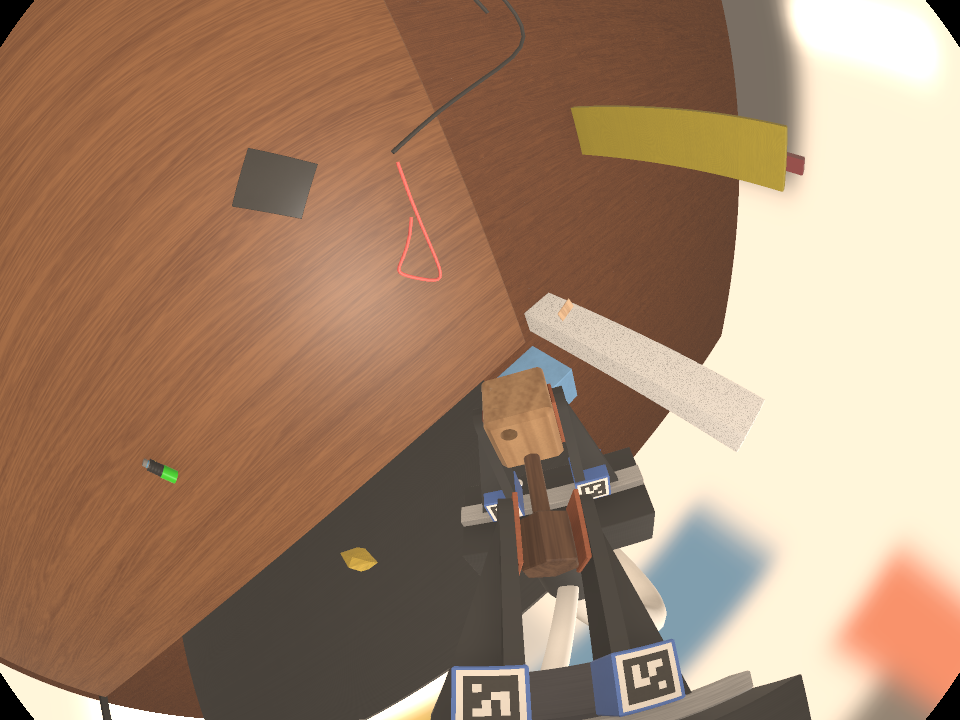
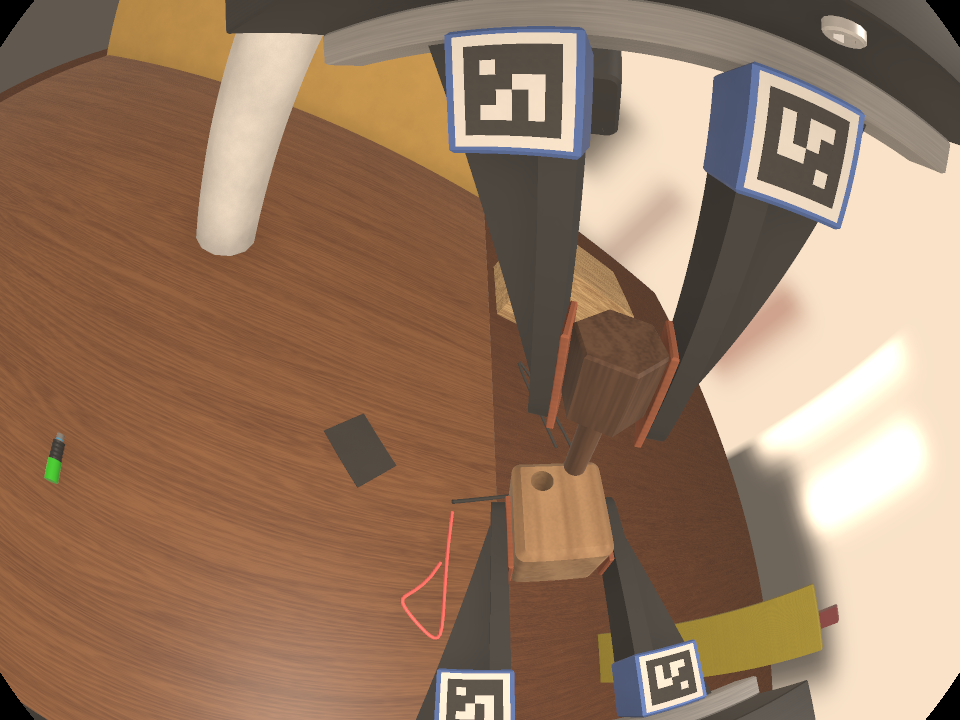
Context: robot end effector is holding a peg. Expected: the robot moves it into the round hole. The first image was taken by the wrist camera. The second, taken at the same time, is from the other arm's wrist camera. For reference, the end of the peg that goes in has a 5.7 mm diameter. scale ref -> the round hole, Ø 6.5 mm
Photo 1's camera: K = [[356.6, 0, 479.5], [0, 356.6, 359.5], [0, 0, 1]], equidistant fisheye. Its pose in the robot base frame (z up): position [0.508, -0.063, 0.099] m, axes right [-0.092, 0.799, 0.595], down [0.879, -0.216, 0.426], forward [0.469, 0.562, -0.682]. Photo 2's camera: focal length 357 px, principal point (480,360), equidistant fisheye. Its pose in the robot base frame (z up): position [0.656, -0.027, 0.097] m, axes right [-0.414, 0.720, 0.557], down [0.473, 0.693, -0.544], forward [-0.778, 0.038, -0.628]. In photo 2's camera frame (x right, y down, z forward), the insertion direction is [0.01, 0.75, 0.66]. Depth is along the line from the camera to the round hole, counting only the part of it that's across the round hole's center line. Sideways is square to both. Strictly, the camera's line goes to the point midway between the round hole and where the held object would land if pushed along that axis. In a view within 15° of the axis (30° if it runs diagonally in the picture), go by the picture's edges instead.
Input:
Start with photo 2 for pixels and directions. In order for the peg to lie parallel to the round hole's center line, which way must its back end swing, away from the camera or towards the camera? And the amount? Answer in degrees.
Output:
1° away

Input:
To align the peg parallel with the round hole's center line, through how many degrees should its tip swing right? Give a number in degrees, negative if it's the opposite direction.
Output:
1
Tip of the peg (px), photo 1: (531,458)
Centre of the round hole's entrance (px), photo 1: (509,434)
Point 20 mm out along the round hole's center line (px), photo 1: (514,479)
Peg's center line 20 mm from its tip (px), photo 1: (540,507)
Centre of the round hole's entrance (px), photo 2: (542,480)
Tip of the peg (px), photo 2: (574,466)
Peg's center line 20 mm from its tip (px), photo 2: (594,417)
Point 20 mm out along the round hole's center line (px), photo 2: (553,438)
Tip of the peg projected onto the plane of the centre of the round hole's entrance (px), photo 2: (566,487)
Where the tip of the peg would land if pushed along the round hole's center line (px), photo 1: (527,434)
